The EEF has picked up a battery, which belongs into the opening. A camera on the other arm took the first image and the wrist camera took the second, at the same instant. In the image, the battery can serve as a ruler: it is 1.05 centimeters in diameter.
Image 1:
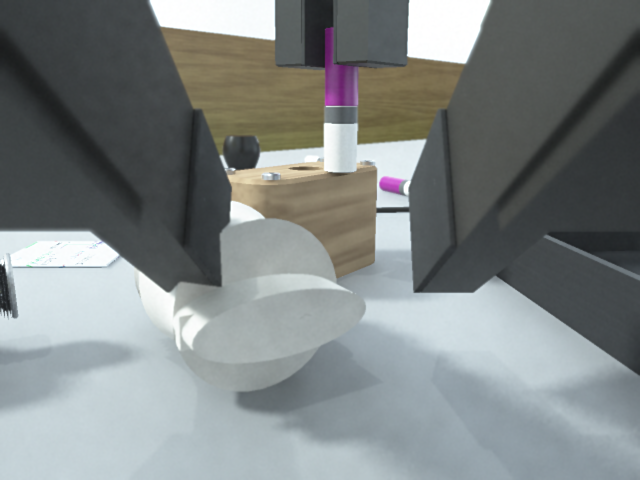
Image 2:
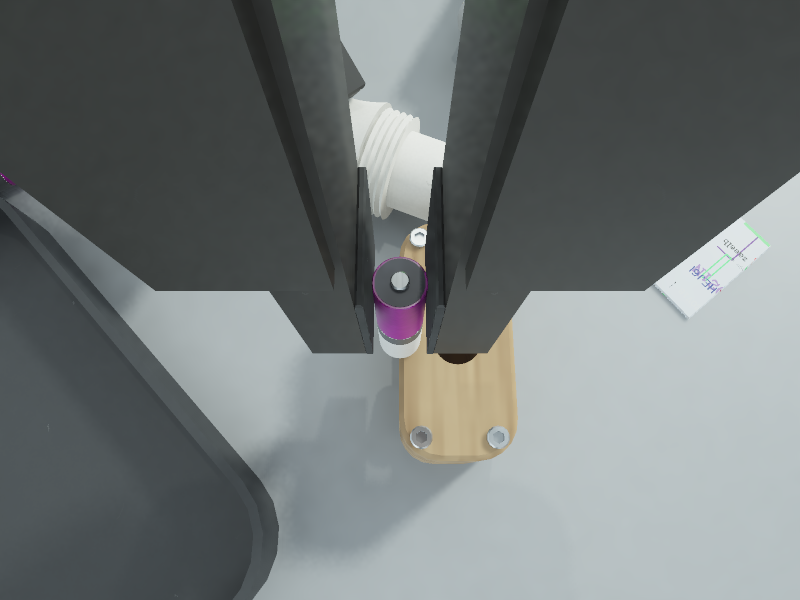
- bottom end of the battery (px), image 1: (340, 171)
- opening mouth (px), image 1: (306, 168)
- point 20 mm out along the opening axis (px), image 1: (306, 108)
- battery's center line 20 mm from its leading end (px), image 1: (341, 108)
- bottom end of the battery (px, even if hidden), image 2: (399, 338)
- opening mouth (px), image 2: (457, 341)
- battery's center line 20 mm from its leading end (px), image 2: (399, 317)
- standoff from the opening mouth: 0.2 mm
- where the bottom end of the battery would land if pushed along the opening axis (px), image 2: (399, 338)
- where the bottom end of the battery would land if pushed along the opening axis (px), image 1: (340, 171)
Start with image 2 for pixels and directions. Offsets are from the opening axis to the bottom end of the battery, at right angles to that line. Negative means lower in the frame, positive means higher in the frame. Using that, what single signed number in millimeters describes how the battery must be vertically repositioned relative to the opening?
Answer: -0.6 mm
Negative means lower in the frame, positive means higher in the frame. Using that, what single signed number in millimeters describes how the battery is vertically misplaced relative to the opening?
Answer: +0.6 mm
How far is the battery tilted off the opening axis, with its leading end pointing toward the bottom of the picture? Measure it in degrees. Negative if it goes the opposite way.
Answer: 0
